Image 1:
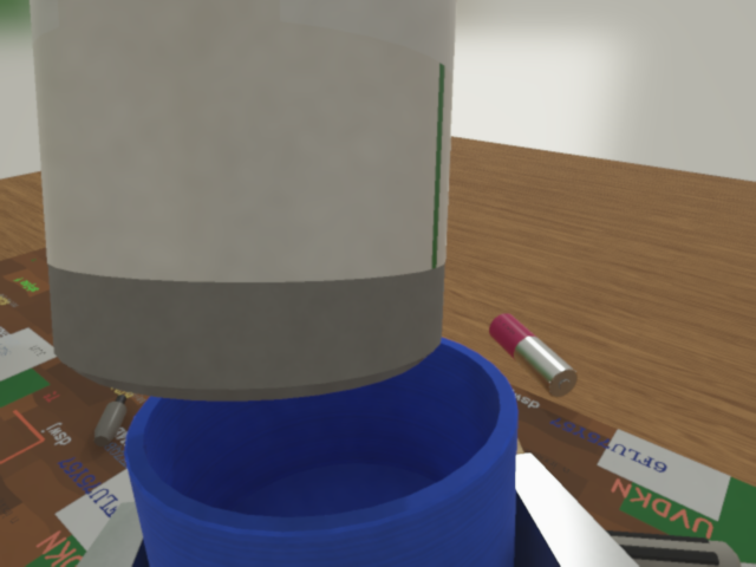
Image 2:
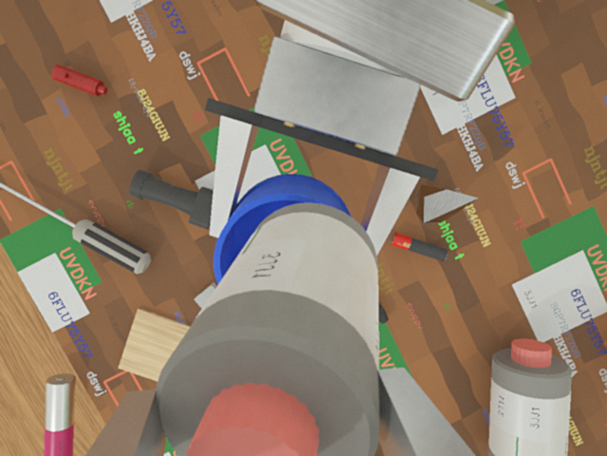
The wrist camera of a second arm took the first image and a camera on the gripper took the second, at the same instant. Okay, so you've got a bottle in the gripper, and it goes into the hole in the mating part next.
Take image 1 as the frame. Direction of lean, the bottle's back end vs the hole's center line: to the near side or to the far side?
Far side
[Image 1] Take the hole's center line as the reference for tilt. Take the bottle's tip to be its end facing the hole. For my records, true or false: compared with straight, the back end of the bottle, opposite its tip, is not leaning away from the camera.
False
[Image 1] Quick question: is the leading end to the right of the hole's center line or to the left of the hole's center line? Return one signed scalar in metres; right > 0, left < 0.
-0.0093
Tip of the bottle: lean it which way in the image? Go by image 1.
Right
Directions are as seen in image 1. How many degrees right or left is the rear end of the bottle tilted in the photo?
6° right.
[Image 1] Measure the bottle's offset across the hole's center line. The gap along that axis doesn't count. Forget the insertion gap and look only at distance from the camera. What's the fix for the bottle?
Move it away from the camera.
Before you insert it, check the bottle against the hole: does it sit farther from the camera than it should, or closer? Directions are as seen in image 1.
Closer
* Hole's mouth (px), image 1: (325,395)
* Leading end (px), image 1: (261,340)
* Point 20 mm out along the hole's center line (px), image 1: (315,289)
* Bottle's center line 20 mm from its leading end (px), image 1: (260,205)
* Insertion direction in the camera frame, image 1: [0.05, 0.95, 0.30]
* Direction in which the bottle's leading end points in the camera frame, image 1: [-0.02, 0.99, 0.15]
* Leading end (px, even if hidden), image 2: (311,263)
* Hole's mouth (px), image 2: (286,266)
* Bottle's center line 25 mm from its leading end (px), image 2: (302,294)
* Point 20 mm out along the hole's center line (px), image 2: (284,283)
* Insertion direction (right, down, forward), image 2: [0.02, -0.27, 0.96]
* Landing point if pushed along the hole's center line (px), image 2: (311,250)
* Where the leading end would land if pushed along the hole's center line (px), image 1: (273,433)
